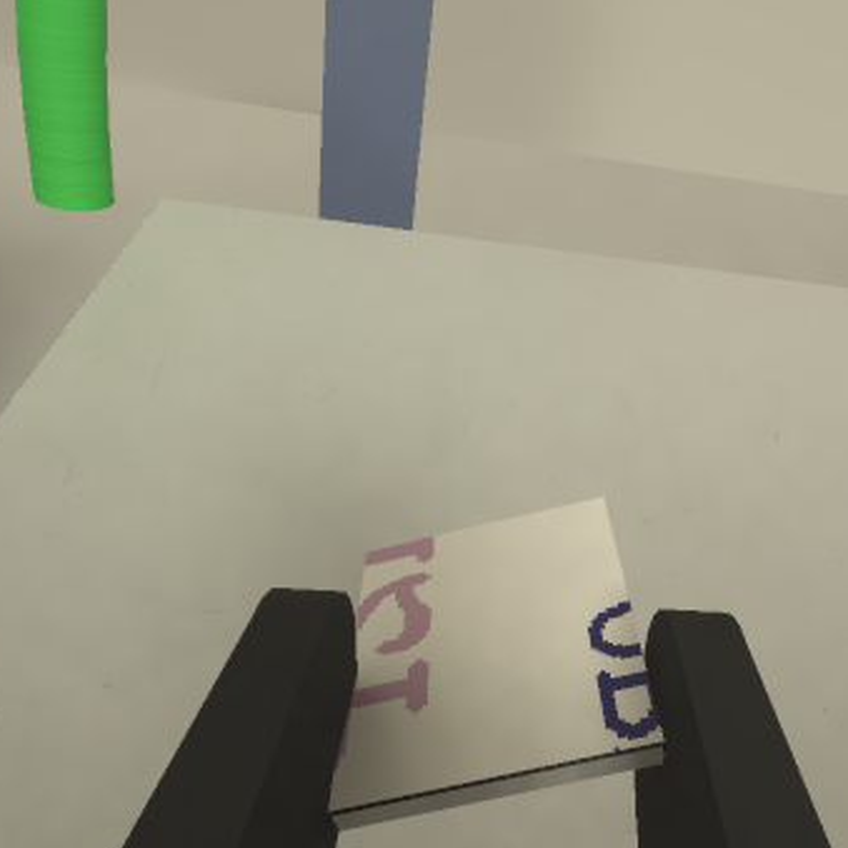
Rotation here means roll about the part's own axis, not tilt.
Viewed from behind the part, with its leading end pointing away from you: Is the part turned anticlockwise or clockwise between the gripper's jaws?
Anticlockwise
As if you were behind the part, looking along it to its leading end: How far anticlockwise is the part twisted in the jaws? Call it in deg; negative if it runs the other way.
17
